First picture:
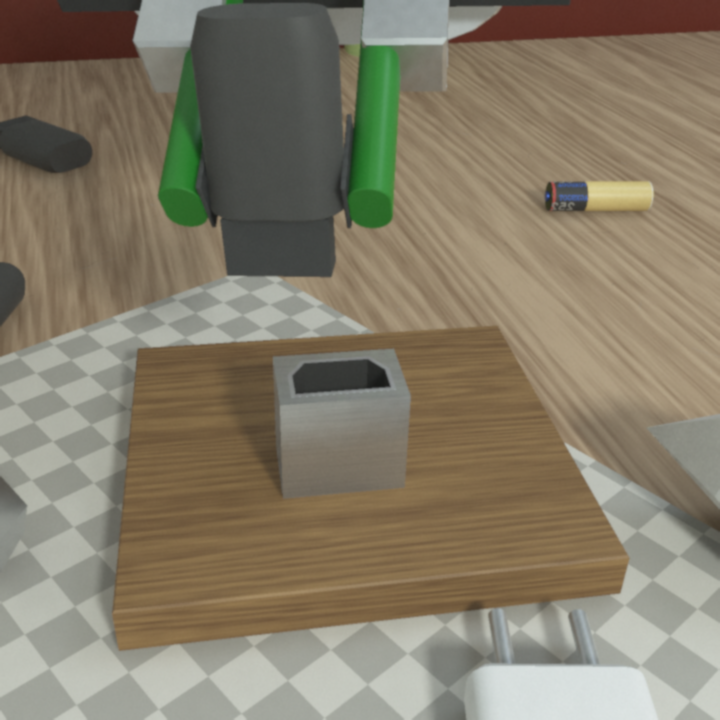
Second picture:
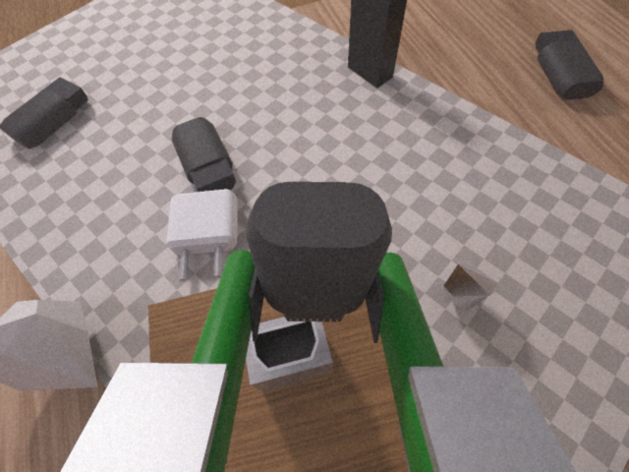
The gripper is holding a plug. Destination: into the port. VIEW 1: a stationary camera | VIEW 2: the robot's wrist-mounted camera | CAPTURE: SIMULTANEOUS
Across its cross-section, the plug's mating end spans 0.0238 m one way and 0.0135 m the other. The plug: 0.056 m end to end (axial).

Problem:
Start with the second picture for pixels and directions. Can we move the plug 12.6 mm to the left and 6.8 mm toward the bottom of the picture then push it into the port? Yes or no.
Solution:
No. Swing the plug's rear end 3.2 degrees to the left, pivoting on its bottom. Twist it 14.5 degrees anticlockwise, as seen from its rear end. Then make that move, and slide it straight in.
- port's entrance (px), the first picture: [339, 375]
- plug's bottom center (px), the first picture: [284, 263]
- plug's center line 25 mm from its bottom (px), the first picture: [275, 159]
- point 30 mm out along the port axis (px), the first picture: [341, 271]
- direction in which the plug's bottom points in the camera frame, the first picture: [0.03, 0.85, 0.53]
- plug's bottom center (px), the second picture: [313, 301]
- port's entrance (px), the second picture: [285, 344]
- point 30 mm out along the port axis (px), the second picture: [276, 326]
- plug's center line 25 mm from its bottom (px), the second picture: [315, 272]
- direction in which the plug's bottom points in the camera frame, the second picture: [-0.01, 0.47, 0.88]
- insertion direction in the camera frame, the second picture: [0.05, 0.47, 0.88]
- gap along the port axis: 34.6 mm
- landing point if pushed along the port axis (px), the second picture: [316, 327]
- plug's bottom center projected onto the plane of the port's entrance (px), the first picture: [287, 387]
